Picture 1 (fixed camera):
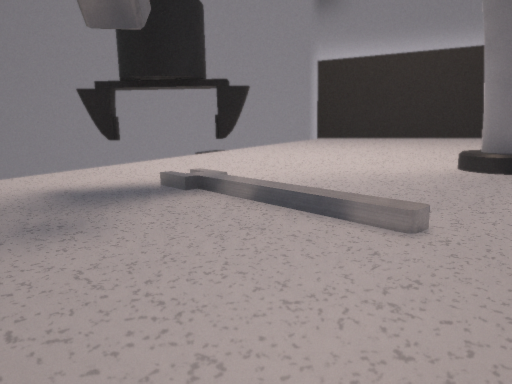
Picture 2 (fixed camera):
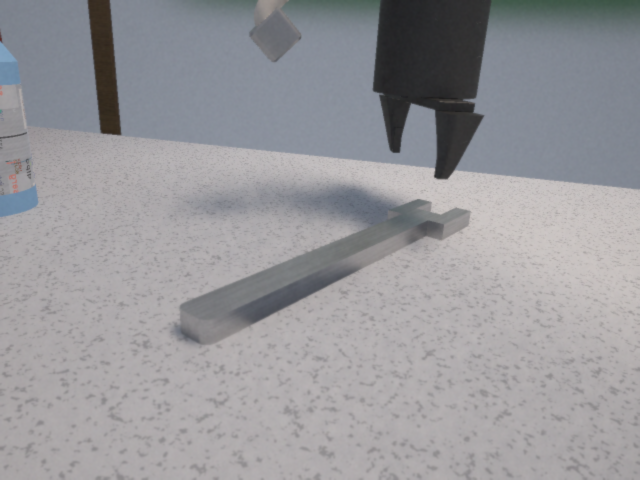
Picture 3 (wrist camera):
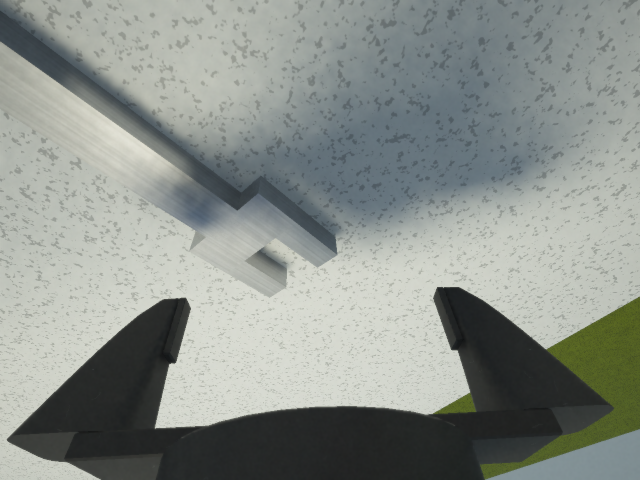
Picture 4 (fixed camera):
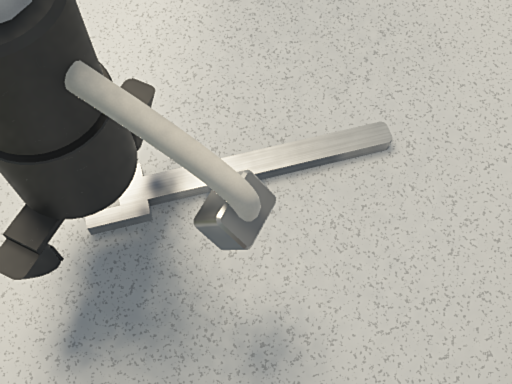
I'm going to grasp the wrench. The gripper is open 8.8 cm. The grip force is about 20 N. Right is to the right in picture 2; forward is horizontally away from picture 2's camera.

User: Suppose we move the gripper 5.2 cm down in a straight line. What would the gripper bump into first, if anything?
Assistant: The wrench
